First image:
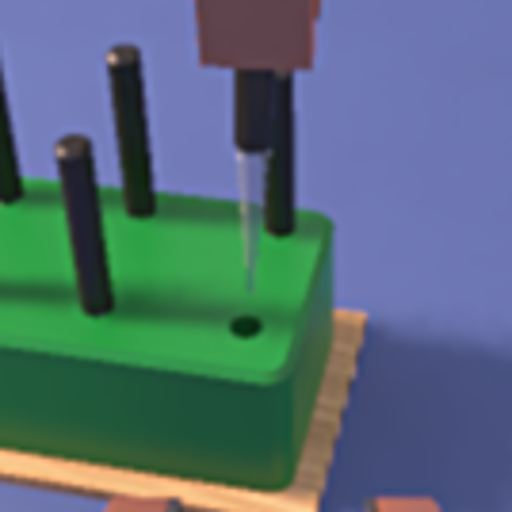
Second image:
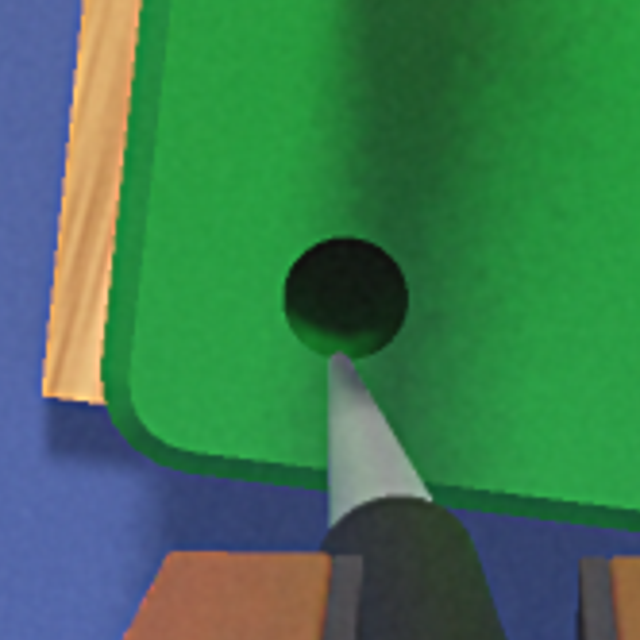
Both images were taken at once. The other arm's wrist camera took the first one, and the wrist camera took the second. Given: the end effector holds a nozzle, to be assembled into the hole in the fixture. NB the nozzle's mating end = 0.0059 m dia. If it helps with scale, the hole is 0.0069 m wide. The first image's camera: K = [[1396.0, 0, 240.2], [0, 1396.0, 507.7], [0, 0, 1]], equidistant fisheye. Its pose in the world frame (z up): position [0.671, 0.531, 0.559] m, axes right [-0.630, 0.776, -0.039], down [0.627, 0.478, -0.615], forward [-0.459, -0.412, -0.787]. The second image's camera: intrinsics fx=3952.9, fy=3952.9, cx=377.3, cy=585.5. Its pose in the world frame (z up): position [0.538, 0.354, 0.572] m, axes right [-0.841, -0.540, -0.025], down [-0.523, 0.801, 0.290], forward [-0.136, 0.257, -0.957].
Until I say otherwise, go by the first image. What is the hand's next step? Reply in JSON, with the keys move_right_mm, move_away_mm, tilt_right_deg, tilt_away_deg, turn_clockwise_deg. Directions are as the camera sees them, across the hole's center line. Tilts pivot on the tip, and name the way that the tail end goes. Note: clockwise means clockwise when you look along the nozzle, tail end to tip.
{"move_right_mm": -1.2, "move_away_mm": 0.2, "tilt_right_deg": -3, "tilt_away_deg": -6, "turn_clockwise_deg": 0}
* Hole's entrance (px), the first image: [246, 327]
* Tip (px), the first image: [250, 291]
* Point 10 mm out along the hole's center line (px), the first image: [244, 291]
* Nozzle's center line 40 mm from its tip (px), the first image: [253, 116]
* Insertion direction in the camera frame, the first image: [0.04, 0.62, 0.79]
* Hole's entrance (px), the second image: [345, 298]
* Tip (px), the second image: [339, 363]
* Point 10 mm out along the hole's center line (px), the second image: [339, 340]
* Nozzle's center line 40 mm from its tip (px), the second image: [408, 616]
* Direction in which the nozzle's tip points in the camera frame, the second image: [-0.08, -0.33, 0.94]
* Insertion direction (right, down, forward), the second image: [0.03, -0.29, 0.96]
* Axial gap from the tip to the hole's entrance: 10 mm
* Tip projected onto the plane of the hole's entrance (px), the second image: [345, 320]
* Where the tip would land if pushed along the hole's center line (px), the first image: [251, 327]
